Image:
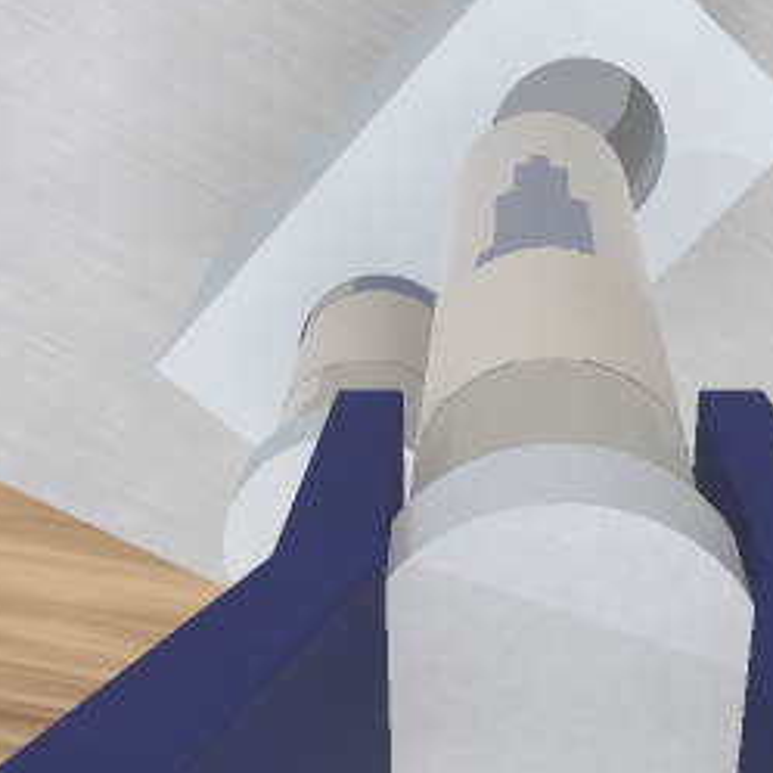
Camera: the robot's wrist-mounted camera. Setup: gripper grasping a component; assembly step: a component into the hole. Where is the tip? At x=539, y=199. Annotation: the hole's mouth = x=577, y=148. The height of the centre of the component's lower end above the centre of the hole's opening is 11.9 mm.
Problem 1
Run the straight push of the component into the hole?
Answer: Not yet. Tilt the component's tail end 2° up in the image, pivoting on its tip. Move the component 5.8 mm right and 4.3 mm up in the image. Then guide it straight in.
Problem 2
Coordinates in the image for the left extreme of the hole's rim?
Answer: x=488, y=148
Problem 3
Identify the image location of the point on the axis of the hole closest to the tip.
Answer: x=582, y=167
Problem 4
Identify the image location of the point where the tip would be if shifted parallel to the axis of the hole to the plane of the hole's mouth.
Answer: x=536, y=178
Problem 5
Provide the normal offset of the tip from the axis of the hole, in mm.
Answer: 7.2 mm
